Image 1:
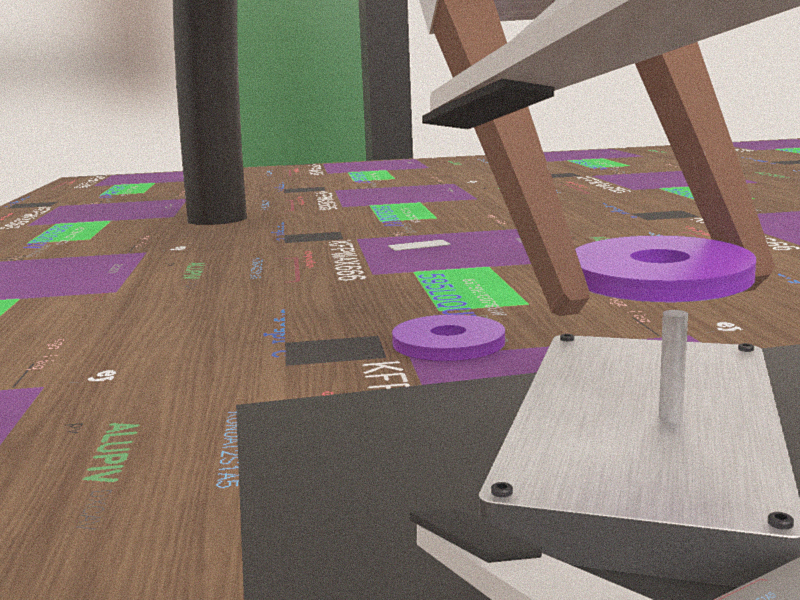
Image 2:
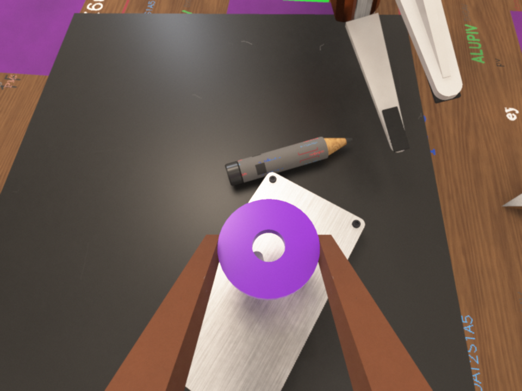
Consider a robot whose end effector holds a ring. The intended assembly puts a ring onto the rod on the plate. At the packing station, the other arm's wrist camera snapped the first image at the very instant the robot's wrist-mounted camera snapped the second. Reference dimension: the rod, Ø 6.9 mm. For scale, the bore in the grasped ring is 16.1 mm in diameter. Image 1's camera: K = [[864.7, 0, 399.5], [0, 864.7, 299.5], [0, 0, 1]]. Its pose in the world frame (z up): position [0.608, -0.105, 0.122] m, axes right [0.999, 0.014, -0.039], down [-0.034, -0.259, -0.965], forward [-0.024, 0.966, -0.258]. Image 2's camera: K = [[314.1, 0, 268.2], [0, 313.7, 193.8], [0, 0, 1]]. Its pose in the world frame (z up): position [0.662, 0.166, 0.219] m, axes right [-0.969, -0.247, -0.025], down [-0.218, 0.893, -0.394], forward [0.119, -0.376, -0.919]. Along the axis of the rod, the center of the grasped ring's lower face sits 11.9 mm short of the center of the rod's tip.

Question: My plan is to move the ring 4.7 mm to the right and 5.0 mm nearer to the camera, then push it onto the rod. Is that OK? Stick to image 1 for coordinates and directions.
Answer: Not yet. That move goes the wrong way. Swing the ring's top 2° further from the camera, pivoting on its bottom. Shift the ring 4.7 mm to the right and 5.0 mm further from the camera. Then push it straight on.
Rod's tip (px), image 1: (675,313)
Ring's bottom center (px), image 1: (659,276)
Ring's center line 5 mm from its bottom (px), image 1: (659,258)
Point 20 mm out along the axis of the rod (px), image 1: (678,244)
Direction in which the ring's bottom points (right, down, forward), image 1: [0.06, 0.96, 0.29]
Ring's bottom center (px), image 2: (268,248)
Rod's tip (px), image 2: (256,257)
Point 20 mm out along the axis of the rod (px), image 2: (254,248)
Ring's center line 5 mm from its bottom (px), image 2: (268,245)
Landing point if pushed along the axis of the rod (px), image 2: (269,253)
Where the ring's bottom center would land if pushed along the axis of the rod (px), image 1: (657,317)

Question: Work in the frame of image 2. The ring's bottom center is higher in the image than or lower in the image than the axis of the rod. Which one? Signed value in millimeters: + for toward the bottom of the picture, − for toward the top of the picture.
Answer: -1.9
